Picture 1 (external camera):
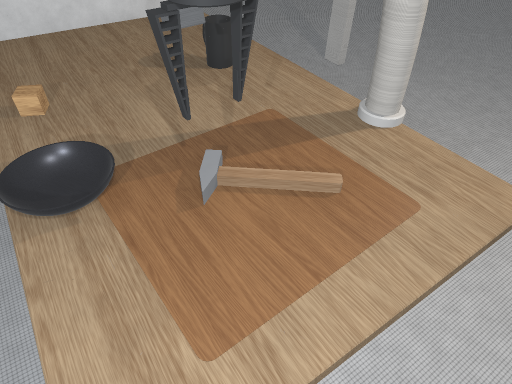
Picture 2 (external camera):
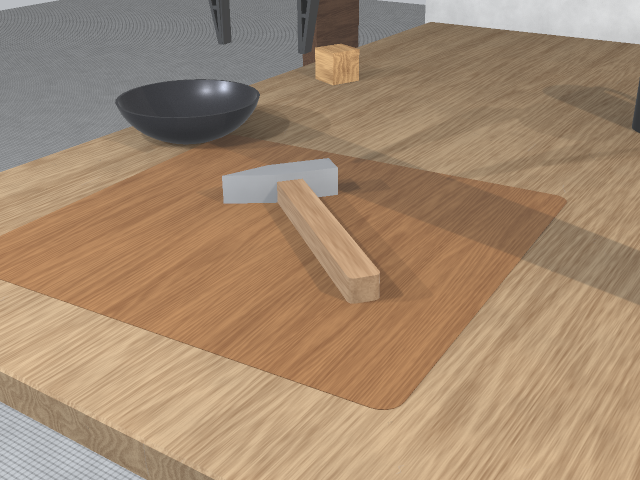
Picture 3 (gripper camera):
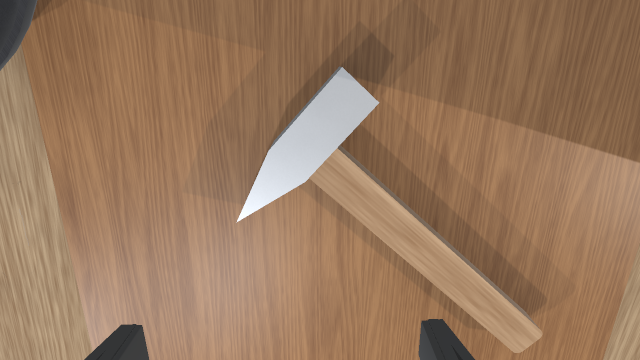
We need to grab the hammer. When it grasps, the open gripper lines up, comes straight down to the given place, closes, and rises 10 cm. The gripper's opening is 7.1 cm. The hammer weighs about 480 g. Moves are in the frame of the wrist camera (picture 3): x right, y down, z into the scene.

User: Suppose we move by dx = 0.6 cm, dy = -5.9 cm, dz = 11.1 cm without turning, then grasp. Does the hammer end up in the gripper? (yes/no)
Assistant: yes

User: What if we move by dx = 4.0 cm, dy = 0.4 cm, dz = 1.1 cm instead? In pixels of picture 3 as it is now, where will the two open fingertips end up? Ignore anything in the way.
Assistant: [303, 339] and [547, 335]

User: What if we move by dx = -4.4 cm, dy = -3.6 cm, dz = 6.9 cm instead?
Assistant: [122, 193] and [280, 190]
